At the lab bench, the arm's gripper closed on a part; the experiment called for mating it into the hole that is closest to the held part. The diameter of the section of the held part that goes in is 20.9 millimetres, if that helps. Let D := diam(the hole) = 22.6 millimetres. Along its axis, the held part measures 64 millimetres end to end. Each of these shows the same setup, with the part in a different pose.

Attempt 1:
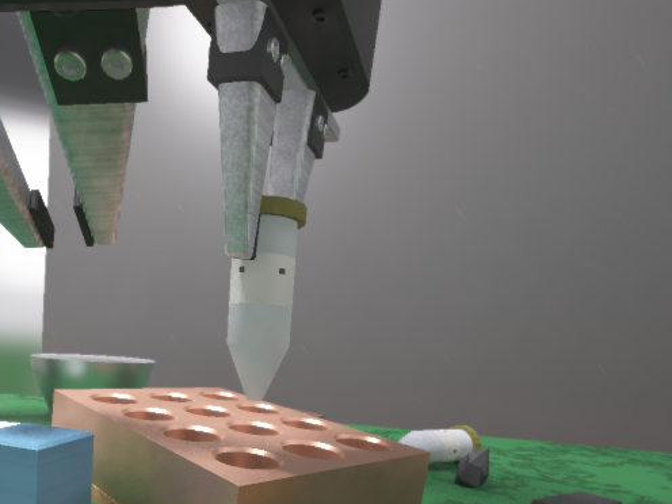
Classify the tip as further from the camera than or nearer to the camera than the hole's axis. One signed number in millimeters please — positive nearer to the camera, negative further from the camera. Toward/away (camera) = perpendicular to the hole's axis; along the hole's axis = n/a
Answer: +0.1

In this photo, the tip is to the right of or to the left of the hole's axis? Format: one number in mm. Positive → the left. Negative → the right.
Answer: +0.1

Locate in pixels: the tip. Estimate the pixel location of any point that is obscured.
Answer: [254, 400]

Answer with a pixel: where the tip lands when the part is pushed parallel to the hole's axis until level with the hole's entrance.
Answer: [247, 457]

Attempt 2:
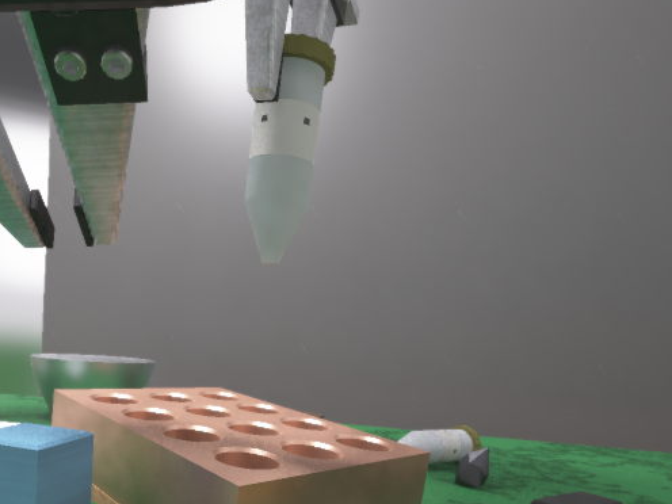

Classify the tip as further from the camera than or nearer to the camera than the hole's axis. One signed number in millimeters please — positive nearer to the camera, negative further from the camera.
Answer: -2.8

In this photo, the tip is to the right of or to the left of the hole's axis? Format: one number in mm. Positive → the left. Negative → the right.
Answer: +0.5

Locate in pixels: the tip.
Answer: [269, 263]

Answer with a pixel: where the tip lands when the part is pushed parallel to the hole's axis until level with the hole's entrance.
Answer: [246, 455]

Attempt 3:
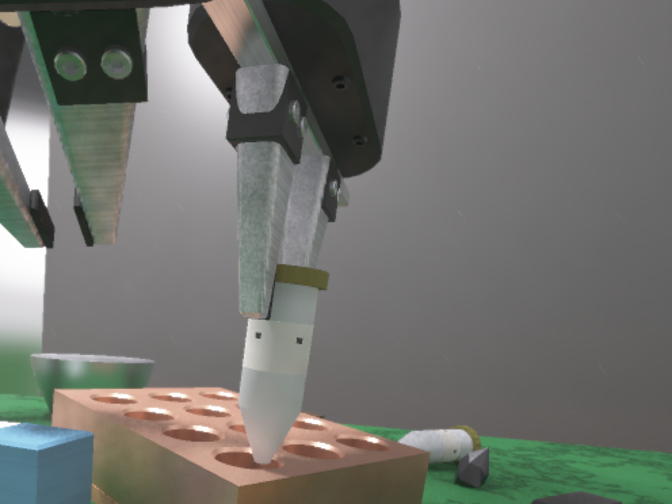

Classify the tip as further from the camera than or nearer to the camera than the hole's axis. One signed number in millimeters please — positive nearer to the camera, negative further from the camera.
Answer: +3.4

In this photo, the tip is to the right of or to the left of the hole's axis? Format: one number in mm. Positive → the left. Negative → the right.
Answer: -5.0

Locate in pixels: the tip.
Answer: [261, 461]

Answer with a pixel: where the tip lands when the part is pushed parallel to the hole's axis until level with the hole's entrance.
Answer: [261, 462]
